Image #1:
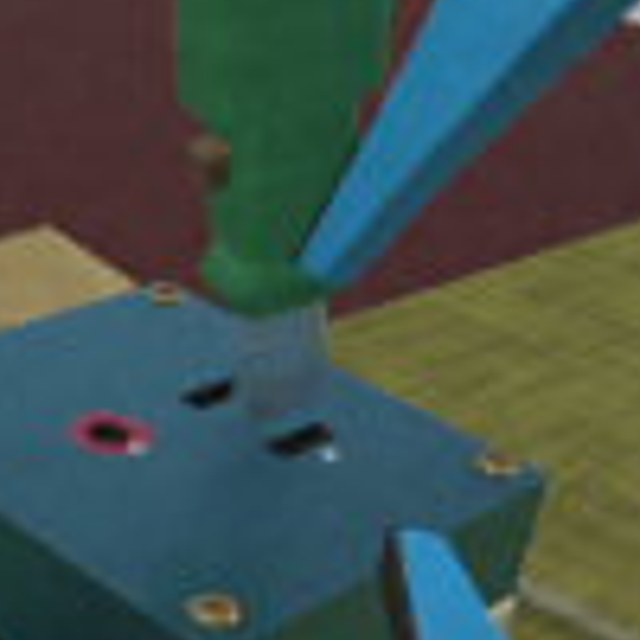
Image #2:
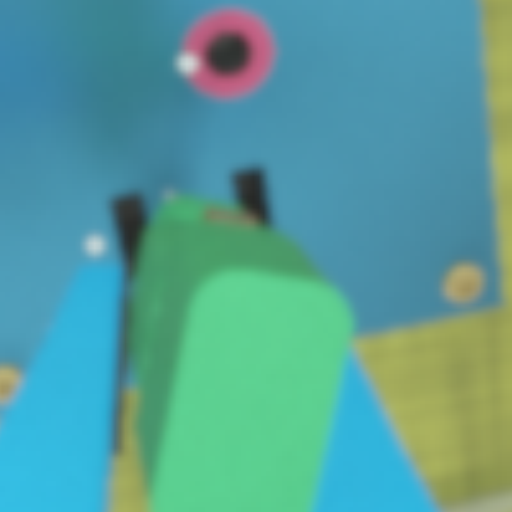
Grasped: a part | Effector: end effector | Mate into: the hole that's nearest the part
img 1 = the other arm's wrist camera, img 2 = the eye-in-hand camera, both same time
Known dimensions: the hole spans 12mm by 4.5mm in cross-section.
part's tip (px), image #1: (278, 404)
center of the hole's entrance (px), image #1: (300, 440)
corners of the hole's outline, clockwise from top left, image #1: (259, 445), (314, 421), (339, 435), (285, 459)
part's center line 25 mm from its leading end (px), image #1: (279, 248)
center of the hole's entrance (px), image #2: (133, 235)
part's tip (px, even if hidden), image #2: (172, 239)
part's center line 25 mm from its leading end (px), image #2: (193, 287)
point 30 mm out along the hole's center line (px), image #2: (162, 357)
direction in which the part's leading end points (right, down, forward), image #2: [-0.11, -0.19, 0.98]
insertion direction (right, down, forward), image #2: [-0.15, -0.42, 0.90]
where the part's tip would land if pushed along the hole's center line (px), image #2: (169, 227)
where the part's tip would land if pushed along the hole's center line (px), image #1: (274, 426)

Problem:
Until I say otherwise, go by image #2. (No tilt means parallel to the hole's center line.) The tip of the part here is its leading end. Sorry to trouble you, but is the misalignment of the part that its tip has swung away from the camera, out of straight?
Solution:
Yes

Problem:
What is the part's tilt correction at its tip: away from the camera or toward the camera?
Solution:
The tip needs 14° toward the camera.

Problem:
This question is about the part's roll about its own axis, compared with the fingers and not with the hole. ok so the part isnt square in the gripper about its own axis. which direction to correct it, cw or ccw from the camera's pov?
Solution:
ccw

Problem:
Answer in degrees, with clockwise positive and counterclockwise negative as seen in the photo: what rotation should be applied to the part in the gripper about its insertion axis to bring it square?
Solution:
-9°

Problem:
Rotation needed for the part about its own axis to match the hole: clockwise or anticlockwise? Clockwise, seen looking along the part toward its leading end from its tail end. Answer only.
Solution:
anticlockwise

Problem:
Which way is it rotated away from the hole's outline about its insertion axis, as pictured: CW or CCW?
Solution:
CW

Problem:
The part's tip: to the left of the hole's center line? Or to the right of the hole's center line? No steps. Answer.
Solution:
right
